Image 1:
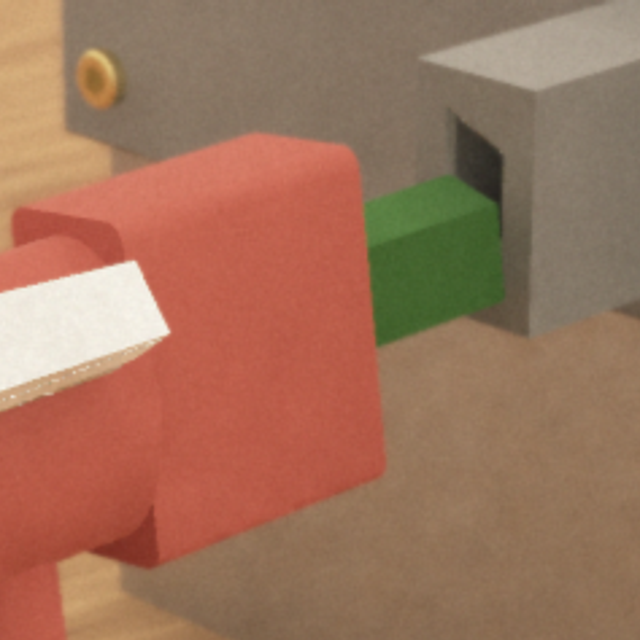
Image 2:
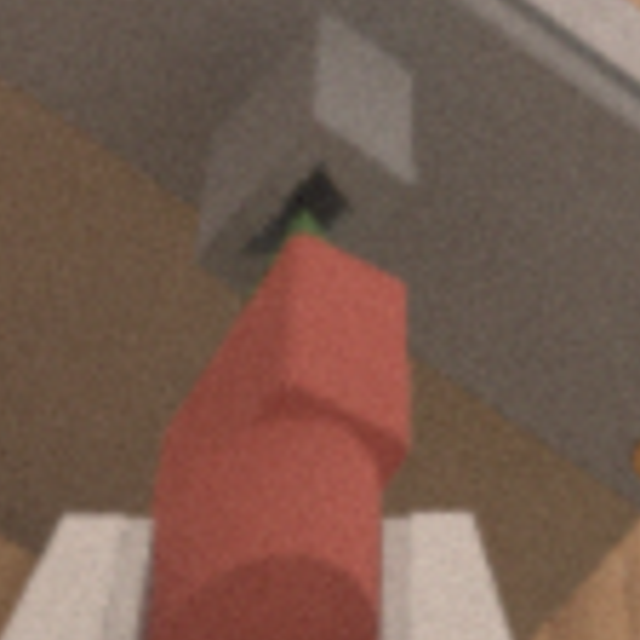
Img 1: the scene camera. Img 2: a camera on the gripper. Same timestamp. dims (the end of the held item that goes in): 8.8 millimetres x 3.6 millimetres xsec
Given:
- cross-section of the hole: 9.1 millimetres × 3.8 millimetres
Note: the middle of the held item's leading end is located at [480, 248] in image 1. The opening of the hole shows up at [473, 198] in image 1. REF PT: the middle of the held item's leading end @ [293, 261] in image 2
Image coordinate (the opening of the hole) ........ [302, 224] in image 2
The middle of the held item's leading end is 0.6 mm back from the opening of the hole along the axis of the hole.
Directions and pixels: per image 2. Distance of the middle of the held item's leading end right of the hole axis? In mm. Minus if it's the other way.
-0.5
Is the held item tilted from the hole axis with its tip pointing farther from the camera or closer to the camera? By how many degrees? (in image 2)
0.7° closer
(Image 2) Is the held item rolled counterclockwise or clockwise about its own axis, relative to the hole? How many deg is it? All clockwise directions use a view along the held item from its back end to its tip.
7.0° counterclockwise
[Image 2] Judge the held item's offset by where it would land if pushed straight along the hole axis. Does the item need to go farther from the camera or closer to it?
Closer to the camera, by 2.9 mm.
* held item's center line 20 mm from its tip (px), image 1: [232, 336]
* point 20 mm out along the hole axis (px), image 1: [224, 279]
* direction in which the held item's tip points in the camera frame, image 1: [0.74, -0.31, 0.59]
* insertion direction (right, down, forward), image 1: [0.74, -0.30, 0.60]
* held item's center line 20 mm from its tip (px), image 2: [279, 422]
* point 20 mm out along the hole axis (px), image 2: [292, 377]
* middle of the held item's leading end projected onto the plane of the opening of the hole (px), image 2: [294, 257]
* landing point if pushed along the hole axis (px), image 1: [486, 245]
